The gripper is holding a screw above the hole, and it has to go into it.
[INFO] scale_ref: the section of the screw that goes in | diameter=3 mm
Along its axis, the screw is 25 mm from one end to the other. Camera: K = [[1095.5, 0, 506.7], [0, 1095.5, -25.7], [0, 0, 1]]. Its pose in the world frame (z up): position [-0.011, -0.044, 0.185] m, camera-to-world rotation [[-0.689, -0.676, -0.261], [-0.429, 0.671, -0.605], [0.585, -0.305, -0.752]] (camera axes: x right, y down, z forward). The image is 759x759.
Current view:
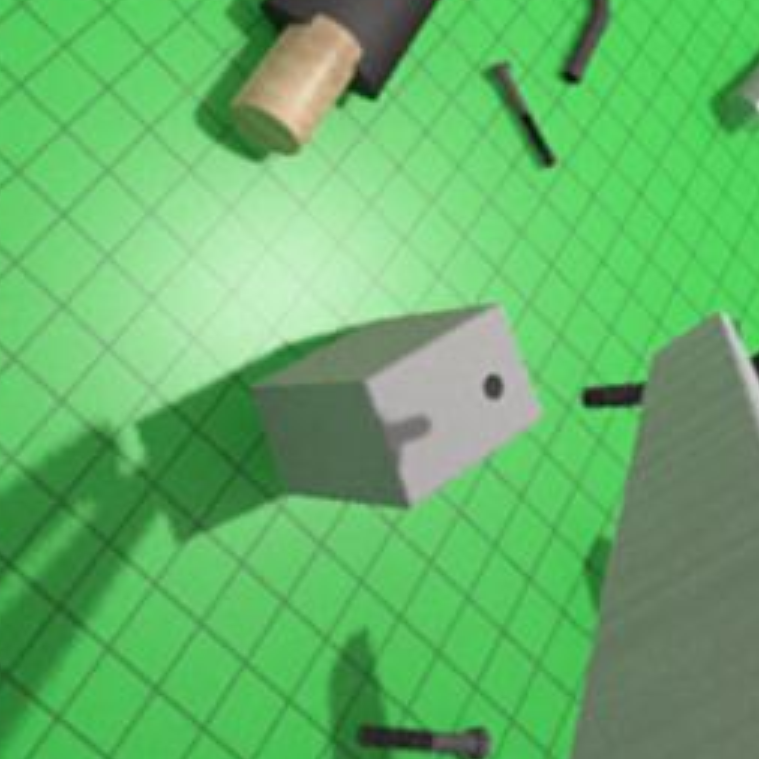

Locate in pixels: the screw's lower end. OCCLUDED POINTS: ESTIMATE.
(587, 397)

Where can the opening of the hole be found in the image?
(493, 387)

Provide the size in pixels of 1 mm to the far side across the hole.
5.4

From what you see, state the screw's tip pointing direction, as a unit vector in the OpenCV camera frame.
[-0.58, 0.33, 0.74]

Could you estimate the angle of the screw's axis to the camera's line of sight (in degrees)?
40

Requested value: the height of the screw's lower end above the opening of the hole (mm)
24.0

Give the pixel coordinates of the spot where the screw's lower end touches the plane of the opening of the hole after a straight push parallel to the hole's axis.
(485, 400)

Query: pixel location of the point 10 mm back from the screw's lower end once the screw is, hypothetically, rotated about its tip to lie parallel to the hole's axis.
(638, 396)

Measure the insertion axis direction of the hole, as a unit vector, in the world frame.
[0.00, 0.00, -1.00]

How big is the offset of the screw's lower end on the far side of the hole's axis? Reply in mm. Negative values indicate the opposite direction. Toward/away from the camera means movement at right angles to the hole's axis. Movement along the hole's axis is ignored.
-1.5

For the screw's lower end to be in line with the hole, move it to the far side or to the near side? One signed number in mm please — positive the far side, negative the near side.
+1.5

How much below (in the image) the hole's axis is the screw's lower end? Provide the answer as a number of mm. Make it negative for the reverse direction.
+1.8

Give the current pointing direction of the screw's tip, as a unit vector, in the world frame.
[-0.02, 0.02, -1.00]

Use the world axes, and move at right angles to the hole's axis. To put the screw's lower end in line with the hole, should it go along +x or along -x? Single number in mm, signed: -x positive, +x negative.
+0.2

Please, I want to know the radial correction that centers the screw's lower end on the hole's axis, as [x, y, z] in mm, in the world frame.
[-0.2, -2.3, 0.0]

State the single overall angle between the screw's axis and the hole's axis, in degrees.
2
